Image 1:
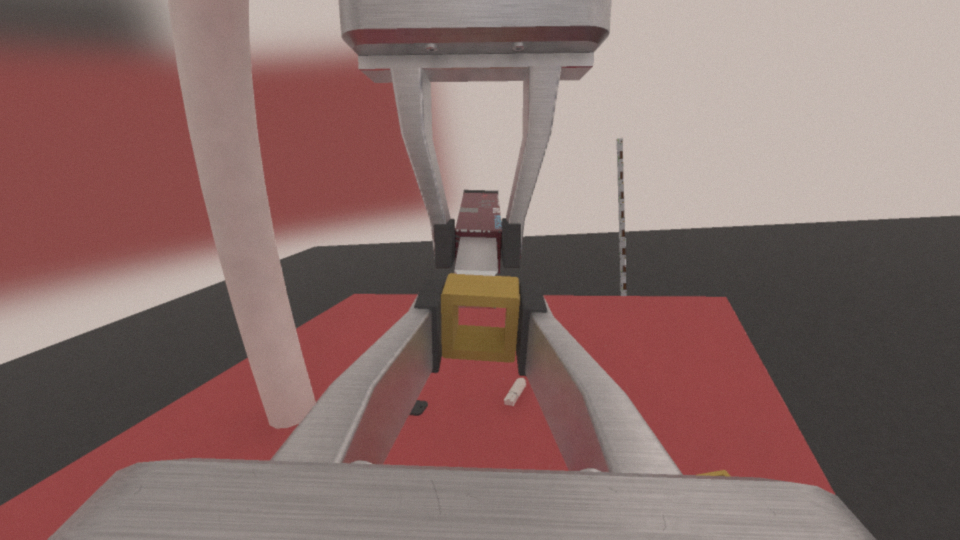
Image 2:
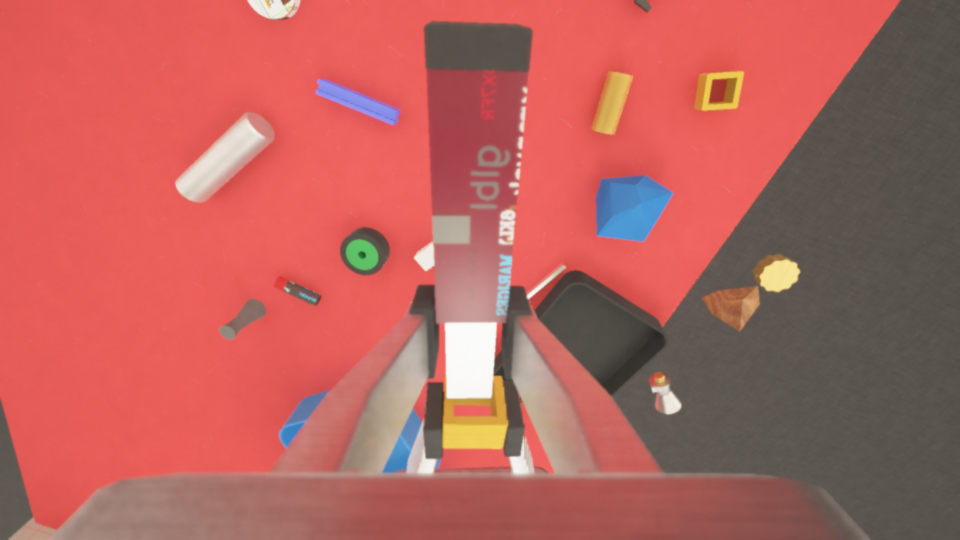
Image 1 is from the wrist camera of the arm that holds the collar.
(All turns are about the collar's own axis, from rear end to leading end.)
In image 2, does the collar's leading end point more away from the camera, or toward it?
Toward
